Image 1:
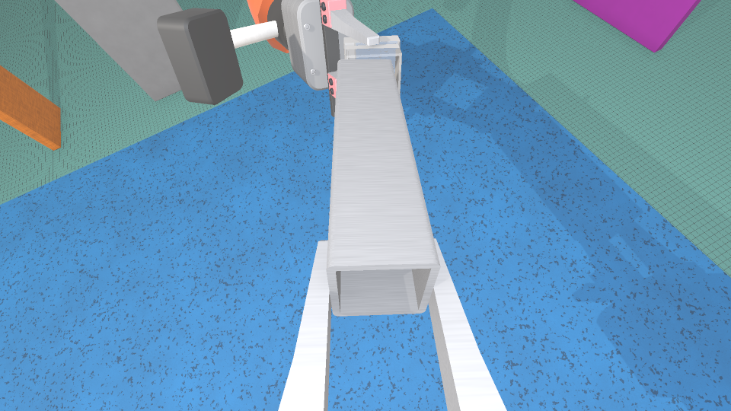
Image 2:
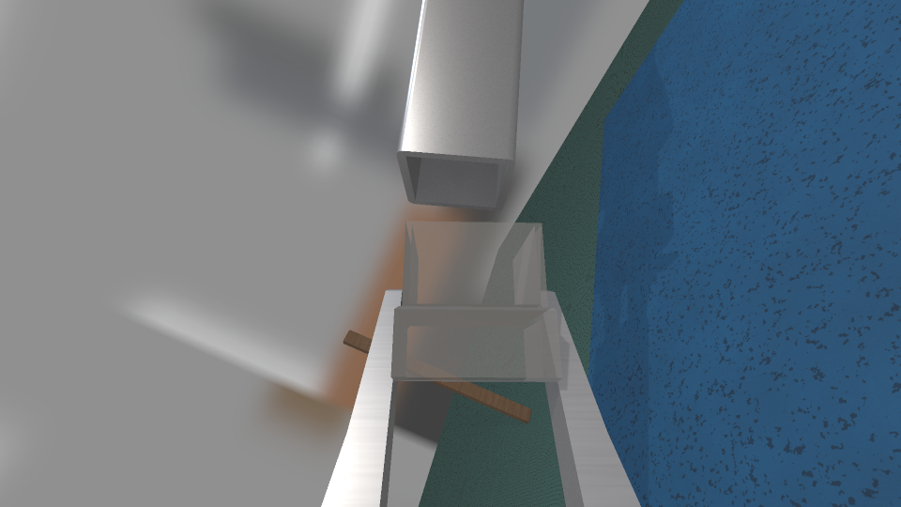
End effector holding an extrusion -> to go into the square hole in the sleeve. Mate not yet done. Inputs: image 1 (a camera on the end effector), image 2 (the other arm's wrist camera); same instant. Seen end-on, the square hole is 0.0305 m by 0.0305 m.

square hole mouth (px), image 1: x=374, y=83
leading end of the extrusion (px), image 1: x=364, y=85
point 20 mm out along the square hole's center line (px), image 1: x=375, y=95
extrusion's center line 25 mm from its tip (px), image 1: x=366, y=107
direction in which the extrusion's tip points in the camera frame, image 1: [-0.04, -0.73, 0.69]
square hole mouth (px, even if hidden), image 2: x=469, y=244
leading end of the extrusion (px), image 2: x=455, y=184
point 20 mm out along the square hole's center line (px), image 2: x=468, y=182
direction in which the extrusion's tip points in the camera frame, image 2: [-0.10, 0.94, -0.31]
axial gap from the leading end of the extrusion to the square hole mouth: 15.7 mm
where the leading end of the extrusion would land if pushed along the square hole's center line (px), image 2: x=455, y=236
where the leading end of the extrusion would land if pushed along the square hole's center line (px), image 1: x=363, y=76

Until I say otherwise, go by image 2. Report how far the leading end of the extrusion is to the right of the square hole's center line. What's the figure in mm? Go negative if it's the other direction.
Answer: -3.9

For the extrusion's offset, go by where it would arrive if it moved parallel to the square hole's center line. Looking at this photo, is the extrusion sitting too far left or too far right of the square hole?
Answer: It's sitting too far left.

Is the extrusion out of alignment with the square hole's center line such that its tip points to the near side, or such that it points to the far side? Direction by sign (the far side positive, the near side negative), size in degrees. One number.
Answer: -1

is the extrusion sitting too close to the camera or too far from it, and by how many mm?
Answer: too close to the camera, 6.5 mm

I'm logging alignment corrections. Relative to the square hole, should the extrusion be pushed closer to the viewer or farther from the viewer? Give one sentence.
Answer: It should be pushed farther from the viewer.

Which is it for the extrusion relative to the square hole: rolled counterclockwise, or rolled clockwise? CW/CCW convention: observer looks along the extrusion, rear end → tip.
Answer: clockwise

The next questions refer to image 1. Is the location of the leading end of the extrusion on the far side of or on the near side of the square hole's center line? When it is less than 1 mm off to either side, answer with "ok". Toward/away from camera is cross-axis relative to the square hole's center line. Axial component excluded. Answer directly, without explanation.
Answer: near side
